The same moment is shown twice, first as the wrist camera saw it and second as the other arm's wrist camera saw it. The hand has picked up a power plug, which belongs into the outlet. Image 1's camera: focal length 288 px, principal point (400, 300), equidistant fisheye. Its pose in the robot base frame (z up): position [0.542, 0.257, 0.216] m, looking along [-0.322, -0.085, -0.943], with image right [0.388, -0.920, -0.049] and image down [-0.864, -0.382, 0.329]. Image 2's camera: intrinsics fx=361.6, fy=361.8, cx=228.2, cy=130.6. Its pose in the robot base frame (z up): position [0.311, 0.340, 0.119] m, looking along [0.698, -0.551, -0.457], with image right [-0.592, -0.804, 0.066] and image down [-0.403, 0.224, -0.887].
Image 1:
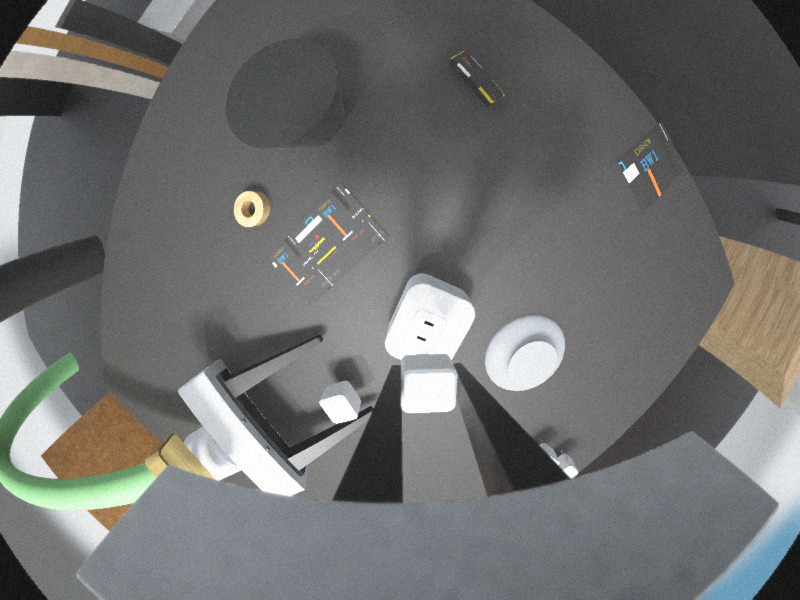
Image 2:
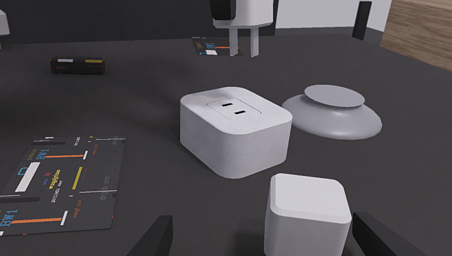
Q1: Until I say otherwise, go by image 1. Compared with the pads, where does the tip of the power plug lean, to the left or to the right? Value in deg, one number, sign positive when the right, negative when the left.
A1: 0.0
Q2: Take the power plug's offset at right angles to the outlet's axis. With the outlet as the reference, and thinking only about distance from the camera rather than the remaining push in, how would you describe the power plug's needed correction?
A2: Closer to the camera
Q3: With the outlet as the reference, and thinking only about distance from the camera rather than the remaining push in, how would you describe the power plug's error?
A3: Further from the camera than the target
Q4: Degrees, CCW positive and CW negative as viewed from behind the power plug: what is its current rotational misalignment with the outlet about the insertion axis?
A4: 24.0°
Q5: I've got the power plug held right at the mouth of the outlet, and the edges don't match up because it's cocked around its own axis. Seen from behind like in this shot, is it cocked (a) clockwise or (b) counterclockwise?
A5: b
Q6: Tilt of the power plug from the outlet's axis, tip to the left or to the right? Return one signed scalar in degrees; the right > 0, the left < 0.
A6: -3.6
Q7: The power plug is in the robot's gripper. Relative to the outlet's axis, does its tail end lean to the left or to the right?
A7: Right
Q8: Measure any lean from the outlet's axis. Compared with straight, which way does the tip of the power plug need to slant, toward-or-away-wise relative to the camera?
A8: Toward the camera
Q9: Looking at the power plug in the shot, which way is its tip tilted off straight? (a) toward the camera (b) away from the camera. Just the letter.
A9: b
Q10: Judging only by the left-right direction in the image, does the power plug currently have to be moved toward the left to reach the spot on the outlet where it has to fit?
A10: No
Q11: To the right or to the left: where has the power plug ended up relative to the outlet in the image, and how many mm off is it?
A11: To the left, 2 mm
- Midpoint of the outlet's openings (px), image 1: (425, 331)
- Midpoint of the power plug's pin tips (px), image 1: (423, 362)
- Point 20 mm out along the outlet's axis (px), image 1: (426, 344)
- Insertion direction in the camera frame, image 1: [0.05, -0.33, 0.94]
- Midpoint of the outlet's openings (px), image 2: (233, 108)
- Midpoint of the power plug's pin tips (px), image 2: (244, 55)
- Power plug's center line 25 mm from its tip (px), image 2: (243, 6)
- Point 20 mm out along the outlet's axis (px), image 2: (236, 76)
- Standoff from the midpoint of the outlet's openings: 0.034 m
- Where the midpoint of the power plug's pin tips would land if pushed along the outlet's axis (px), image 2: (239, 111)
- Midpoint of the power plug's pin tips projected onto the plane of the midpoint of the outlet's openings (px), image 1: (422, 337)
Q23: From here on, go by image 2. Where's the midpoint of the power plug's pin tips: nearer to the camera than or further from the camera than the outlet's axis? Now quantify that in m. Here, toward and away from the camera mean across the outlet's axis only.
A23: Nearer, 0.004 m
